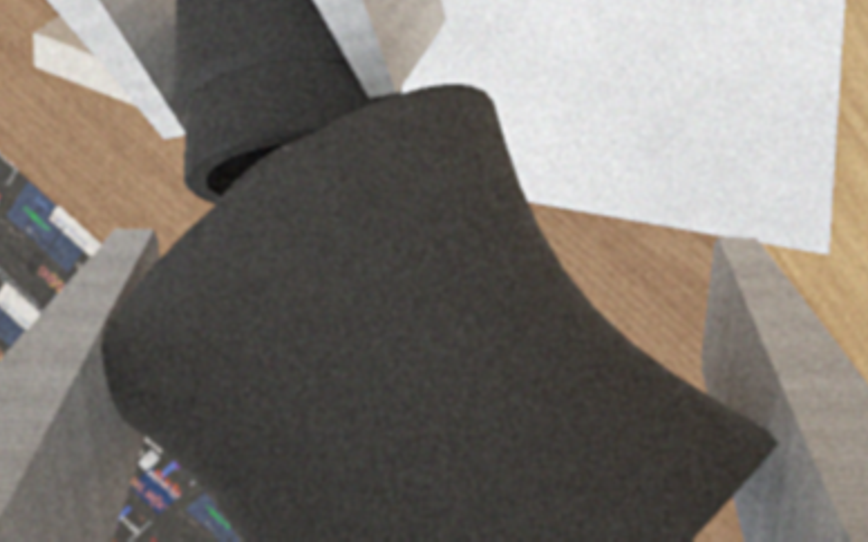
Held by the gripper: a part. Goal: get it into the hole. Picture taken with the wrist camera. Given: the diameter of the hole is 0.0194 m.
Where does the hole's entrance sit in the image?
(293, 175)
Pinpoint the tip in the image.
(281, 191)
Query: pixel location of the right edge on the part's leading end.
(352, 149)
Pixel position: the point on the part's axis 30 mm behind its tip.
(461, 469)
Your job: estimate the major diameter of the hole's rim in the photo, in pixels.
173 px
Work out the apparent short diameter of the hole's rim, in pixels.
60 px
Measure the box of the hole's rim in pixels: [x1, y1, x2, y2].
[205, 141, 377, 204]
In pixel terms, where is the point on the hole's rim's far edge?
(294, 203)
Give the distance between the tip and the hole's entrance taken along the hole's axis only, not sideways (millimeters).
5.9 mm
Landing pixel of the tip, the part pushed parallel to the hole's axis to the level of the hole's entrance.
(279, 135)
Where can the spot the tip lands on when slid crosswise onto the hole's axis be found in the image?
(295, 227)
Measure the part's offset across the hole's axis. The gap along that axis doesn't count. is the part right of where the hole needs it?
no
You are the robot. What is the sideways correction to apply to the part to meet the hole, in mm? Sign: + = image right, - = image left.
+1.3 mm
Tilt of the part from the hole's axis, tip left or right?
left
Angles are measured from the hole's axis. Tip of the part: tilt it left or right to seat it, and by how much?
Right by 28.1°
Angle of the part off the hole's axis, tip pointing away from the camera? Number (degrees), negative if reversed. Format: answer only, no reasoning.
+8.4
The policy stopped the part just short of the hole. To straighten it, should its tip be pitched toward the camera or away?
Its tip should be pitched toward the camera.
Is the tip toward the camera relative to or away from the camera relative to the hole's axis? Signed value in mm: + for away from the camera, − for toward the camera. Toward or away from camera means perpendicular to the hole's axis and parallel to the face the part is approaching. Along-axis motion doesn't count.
-11.9
